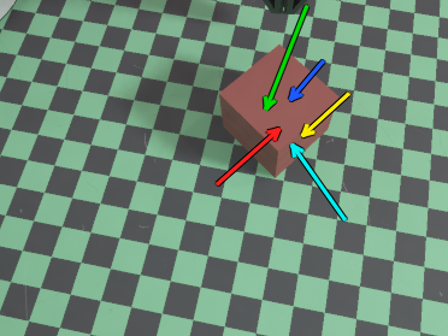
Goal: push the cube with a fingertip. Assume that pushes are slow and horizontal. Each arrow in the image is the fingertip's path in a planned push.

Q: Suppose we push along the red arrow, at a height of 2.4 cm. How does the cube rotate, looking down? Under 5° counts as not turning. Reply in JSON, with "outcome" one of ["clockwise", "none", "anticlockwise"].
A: {"outcome": "anticlockwise"}
